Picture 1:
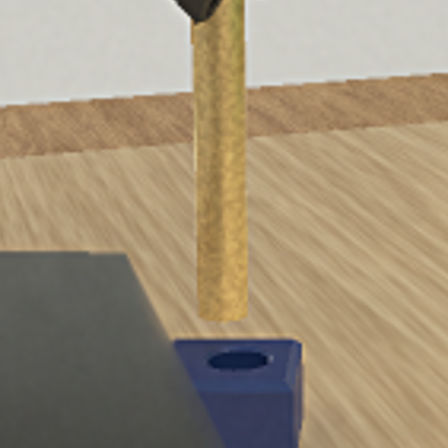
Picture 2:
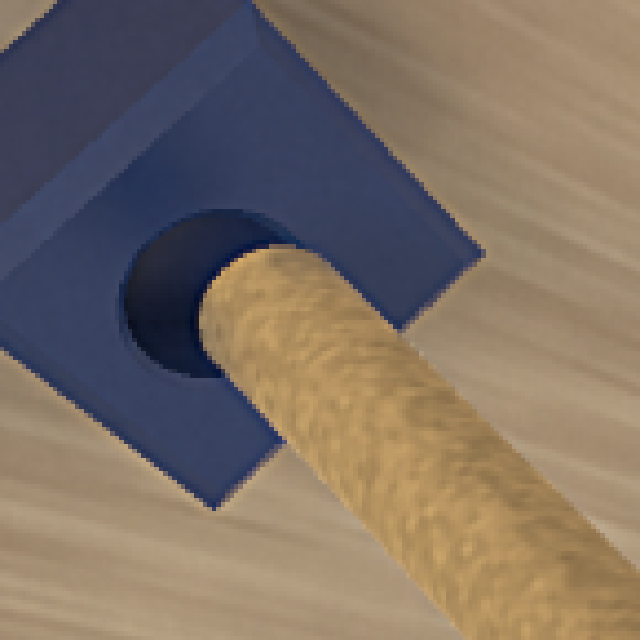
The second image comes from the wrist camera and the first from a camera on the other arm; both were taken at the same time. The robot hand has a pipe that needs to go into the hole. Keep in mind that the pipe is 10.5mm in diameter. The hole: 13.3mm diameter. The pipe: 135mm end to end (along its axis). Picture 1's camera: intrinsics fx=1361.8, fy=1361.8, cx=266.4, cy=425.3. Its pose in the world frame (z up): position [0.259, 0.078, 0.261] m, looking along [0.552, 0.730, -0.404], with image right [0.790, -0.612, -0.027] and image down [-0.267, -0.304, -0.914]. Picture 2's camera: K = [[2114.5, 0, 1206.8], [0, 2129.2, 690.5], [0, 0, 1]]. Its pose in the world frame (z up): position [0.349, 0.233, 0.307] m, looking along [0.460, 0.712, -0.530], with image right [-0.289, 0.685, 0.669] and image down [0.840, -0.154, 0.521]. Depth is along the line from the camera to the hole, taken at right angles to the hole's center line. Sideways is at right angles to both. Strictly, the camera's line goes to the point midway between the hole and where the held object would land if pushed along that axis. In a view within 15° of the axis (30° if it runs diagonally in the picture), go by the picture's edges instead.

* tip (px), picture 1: (223, 314)
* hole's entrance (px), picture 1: (238, 358)
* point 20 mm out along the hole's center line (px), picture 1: (234, 268)
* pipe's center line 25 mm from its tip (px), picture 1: (221, 196)
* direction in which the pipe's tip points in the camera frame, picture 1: [0.01, 0.93, 0.37]
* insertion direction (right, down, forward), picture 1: [0.03, 0.91, 0.40]
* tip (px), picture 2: (274, 314)
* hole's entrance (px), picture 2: (220, 302)
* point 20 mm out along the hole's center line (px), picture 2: (339, 423)
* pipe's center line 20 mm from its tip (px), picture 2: (407, 453)
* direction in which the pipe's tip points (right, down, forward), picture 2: [-0.67, -0.55, 0.50]
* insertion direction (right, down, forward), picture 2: [-0.67, -0.52, 0.53]
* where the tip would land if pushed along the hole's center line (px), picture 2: (208, 249)
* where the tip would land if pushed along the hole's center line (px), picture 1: (225, 364)

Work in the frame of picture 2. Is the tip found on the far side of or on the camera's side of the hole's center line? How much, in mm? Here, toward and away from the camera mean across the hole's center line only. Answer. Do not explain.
camera's side, 3.9 mm

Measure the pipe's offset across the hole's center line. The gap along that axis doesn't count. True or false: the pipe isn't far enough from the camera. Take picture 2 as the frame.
True

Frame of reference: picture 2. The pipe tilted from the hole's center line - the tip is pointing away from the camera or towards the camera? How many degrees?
towards, 2.1 deg

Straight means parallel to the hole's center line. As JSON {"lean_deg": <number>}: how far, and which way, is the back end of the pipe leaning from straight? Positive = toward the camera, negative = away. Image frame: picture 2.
{"lean_deg": -2.1}

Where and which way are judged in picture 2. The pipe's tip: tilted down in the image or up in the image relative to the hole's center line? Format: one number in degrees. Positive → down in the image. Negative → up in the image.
-1.0

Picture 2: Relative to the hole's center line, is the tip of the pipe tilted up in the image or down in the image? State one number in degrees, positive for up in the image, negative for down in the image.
1.0
